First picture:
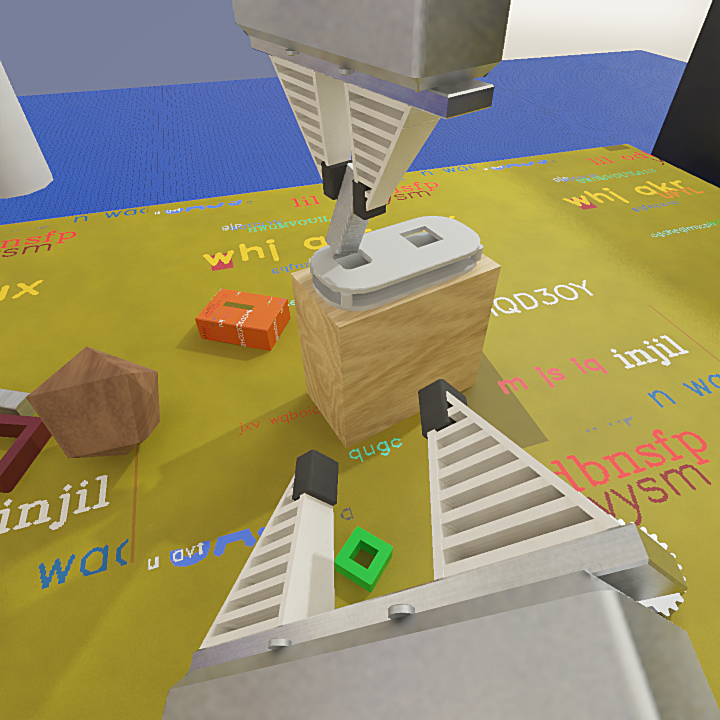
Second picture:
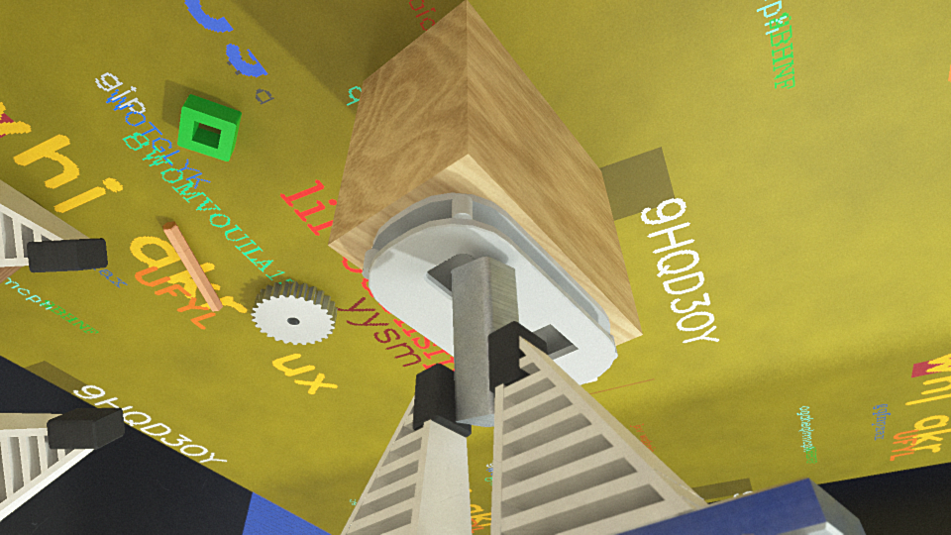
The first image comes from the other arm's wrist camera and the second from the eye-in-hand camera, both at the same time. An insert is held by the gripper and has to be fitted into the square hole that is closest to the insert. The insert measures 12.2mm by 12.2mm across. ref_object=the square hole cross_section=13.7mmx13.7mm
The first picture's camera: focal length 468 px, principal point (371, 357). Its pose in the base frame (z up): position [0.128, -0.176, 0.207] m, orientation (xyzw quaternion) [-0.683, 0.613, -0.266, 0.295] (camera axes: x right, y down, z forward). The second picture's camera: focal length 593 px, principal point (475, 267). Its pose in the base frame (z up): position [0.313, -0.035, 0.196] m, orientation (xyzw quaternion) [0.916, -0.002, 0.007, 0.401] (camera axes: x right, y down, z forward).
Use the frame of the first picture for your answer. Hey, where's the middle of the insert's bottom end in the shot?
(341, 246)
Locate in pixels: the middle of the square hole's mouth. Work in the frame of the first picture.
(352, 258)
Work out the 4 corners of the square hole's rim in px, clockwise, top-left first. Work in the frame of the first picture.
(331, 255), (357, 247), (373, 261), (346, 269)
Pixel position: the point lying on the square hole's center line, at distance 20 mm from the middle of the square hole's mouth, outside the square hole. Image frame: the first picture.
(351, 217)
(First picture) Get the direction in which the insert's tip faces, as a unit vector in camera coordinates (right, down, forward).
[-0.32, 0.69, 0.65]
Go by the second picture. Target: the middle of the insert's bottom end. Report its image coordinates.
(483, 270)
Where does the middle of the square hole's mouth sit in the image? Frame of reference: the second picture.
(459, 278)
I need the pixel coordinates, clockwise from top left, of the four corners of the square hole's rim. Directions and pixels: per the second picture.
(421, 275), (464, 252), (497, 281), (455, 302)
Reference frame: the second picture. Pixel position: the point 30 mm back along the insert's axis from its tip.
(489, 392)
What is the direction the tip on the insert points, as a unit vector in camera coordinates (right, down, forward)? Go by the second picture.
[-0.04, -0.91, 0.41]
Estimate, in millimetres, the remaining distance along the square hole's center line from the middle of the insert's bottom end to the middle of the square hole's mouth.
2.6 mm
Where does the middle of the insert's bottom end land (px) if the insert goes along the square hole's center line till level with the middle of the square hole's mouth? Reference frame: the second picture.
(483, 262)
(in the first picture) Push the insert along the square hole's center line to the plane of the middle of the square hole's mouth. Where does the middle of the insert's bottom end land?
(341, 251)
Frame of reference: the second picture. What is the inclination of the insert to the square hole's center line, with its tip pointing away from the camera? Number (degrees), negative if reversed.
-18
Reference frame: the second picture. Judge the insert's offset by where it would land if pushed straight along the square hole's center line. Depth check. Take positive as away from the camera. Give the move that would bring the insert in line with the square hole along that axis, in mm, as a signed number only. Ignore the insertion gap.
+5.8
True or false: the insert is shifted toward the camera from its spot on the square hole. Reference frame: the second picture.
True
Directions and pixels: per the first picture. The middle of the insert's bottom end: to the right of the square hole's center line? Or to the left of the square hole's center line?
left
